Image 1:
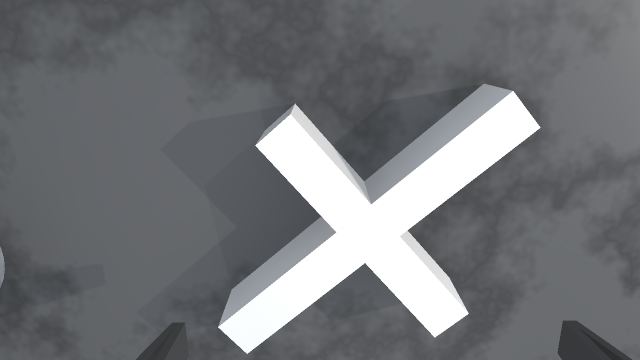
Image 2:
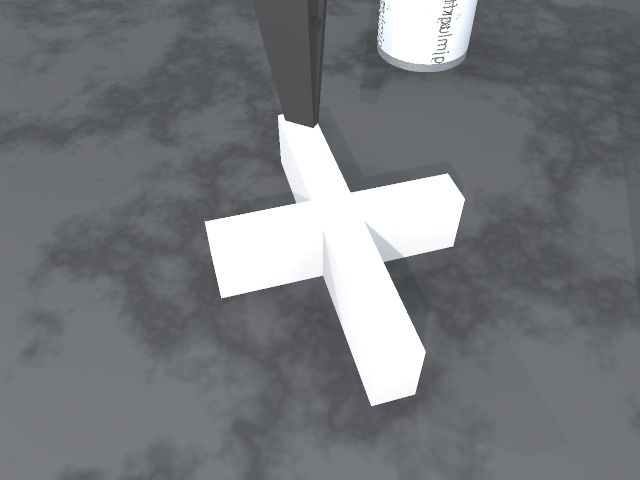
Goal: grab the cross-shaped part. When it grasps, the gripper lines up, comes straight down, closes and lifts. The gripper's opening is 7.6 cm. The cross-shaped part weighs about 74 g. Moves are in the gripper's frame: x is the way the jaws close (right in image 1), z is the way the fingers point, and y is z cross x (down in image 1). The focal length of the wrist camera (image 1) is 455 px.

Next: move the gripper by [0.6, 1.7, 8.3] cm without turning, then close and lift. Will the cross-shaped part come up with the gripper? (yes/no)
yes

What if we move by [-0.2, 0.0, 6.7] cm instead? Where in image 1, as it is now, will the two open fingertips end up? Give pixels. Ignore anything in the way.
[236, 217] and [455, 216]

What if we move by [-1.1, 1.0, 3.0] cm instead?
[182, 301] and [460, 299]

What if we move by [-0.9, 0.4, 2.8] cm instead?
[183, 286] and [469, 284]
